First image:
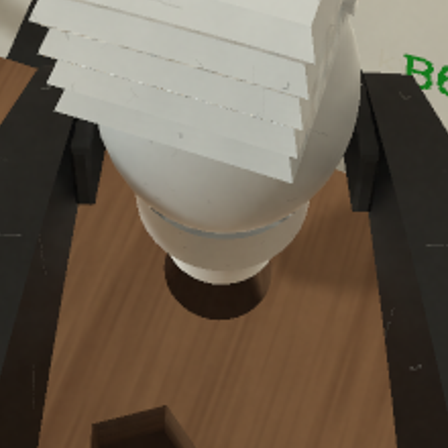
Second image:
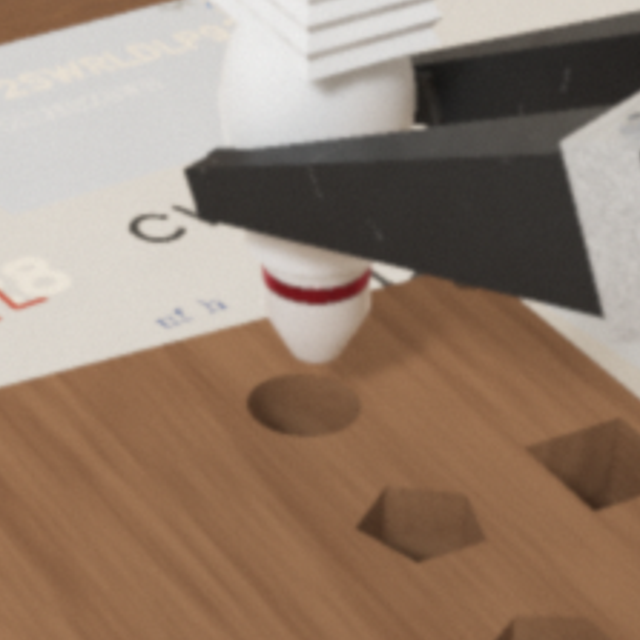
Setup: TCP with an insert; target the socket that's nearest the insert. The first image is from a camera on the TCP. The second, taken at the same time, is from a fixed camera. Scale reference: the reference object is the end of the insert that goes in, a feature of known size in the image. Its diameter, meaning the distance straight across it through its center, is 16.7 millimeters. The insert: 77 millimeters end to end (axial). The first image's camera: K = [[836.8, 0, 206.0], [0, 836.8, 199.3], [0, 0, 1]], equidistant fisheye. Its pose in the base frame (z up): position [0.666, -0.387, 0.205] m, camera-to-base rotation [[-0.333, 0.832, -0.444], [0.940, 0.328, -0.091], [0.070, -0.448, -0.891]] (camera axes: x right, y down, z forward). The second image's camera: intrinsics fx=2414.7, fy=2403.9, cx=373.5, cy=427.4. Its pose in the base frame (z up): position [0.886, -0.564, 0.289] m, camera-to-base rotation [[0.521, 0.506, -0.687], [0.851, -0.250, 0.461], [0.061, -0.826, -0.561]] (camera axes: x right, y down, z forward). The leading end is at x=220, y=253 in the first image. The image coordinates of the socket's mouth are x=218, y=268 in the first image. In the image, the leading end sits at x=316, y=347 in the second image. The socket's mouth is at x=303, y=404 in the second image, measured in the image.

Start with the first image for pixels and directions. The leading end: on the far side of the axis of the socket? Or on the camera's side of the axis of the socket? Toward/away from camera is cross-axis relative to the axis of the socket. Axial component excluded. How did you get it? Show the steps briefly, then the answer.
The first image: leading end at x=220, y=253, socket at x=218, y=268
The second image: leading end at x=316, y=347, socket at x=303, y=404
Let g be the gap along the axis, d the offset away from the first image's camera, and s the offset to the right in the first image
s ≈ -0.2 mm
In the first image it looks 2.4 mm out along the axis: 0.38 g + 0.92 d = 2.4
In the second image it looks 9.1 mm out along the axis: 0.83 g + 0.43 d + 0.35 s = 9.1
Solving: g = 12.3 mm, d = -2.5 mm
Final answer: Camera's side

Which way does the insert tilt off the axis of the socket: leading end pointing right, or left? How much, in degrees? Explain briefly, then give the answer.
Leading end at x=220, y=253
50 mm back along its center line: x=227, y=60
If it were straight, that would be at x=262, y=60
The difference has a component of 34.1 px left
At about 9.85 px/mm, that's 34.1 / 9.85 = 3.5 mm
Its upper end leans asin(3.5 / 50) = 4° that way, so its leading end points right
Final answer: Right, 4°
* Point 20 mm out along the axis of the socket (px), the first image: x=229, y=217
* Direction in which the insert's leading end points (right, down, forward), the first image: [0.00, 0.45, 0.89]
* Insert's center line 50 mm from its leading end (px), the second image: x=317, y=66
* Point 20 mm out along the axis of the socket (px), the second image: x=309, y=298
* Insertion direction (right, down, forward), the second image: [-0.06, 0.83, 0.56]
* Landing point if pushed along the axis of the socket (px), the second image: x=312, y=412
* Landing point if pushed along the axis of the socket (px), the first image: x=214, y=281
